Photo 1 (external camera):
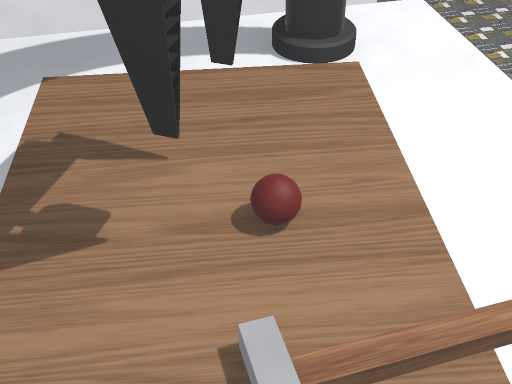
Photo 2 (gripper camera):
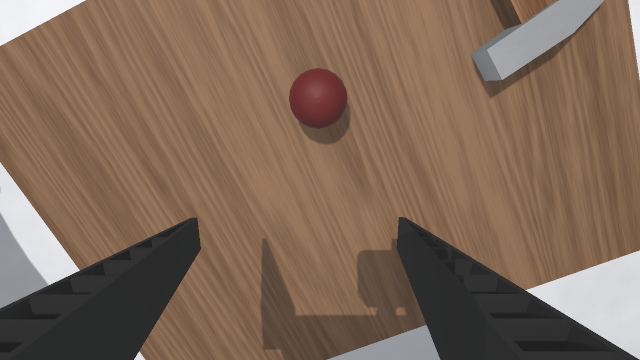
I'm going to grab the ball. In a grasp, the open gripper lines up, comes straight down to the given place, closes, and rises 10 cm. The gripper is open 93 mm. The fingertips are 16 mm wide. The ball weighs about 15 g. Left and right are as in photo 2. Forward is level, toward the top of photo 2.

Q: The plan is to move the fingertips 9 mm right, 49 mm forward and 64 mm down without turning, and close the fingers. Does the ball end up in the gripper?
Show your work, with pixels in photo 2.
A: Open fingertips: [242, 115] and [392, 115]
Their height above the table: 22 mm
Way in: clear.
The fingers overlap it by 15 mm from their tips.
Width at the pads: 34 mm
Once gripped, the pads press on it about 15° from head-on.
Weight: about 15 g
Center of mass: [318, 99], 9 mm horizontally from the middle of where it's gripped
The pads can hold that.
Answer: Yes.

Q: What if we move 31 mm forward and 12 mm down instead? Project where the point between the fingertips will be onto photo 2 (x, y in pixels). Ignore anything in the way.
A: [298, 162]

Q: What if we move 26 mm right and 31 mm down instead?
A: [348, 209]

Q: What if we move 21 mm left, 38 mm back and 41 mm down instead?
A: [270, 259]

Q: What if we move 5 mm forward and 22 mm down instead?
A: [300, 206]

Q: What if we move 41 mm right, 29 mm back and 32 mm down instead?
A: [371, 253]

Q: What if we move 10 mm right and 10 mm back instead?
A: [320, 253]

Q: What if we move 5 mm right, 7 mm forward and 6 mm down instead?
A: [309, 214]
